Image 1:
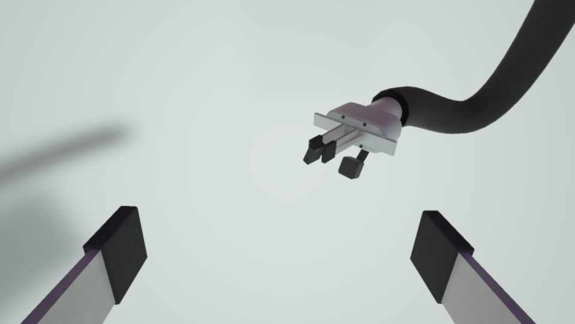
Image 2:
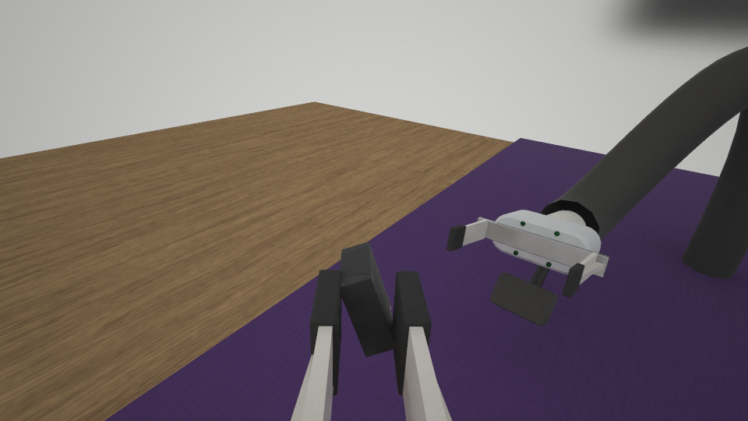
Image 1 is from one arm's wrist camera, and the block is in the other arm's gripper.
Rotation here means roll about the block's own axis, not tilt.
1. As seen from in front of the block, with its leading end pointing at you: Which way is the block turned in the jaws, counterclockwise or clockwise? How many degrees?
Clockwise, 19.6 degrees

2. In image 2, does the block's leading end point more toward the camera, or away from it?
Away

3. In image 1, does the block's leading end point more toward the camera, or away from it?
Toward

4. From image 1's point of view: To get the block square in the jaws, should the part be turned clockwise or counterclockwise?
Counterclockwise
